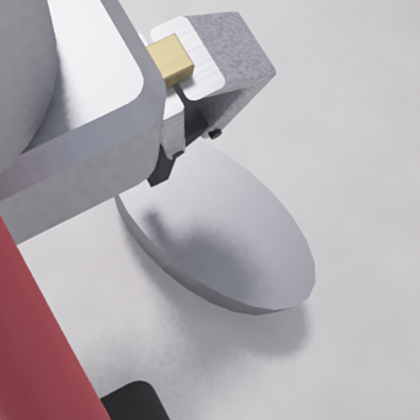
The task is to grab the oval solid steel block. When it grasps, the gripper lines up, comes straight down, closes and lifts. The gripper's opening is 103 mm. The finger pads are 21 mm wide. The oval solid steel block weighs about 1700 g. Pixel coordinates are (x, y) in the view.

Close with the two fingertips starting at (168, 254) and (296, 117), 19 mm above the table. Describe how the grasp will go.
A finger hits the oval solid steel block on the way in.
